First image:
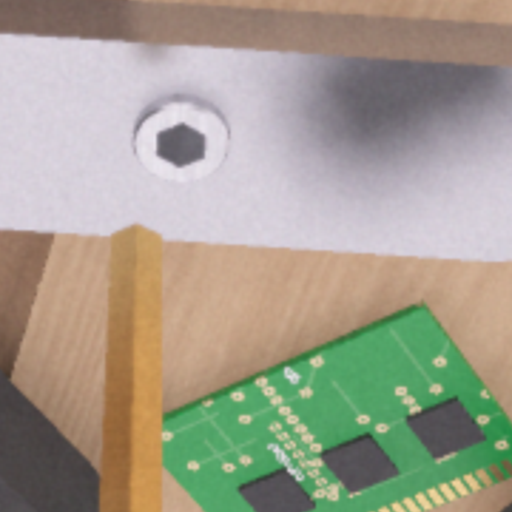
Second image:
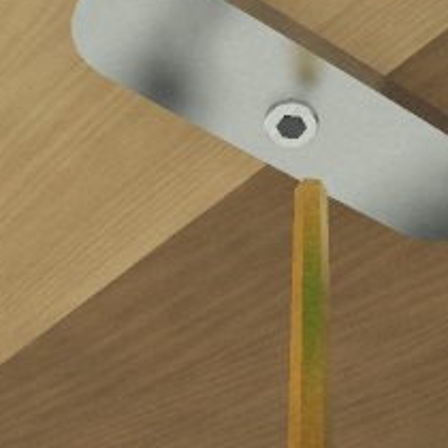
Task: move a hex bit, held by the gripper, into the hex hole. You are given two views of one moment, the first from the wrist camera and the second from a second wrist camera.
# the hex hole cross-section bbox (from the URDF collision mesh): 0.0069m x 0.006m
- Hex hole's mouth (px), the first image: [180, 145]
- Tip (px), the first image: [136, 242]
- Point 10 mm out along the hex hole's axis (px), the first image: [178, 197]
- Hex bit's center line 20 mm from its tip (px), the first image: [133, 381]
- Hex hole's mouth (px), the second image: [291, 127]
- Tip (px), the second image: [310, 188]
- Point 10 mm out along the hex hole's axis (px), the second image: [291, 155]
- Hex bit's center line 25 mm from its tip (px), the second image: [310, 277]
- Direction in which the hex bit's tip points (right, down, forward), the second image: [0.01, -0.55, 0.83]
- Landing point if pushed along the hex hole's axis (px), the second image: [309, 135]
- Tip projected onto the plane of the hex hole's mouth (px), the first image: [144, 145]
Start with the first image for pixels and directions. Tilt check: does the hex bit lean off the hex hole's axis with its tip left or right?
Left
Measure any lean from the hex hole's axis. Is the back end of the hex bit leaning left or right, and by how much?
Right, 2°
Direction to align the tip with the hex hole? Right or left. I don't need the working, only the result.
Right
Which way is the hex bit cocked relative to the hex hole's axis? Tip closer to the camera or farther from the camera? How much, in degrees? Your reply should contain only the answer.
1 deg closer
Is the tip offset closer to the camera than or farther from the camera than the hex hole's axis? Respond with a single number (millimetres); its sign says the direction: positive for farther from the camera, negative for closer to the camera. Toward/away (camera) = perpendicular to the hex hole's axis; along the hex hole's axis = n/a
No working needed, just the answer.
0.3
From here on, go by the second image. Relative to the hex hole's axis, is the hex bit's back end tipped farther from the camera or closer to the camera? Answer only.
Closer
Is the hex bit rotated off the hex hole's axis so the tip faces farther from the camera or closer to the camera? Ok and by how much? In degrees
2 deg farther
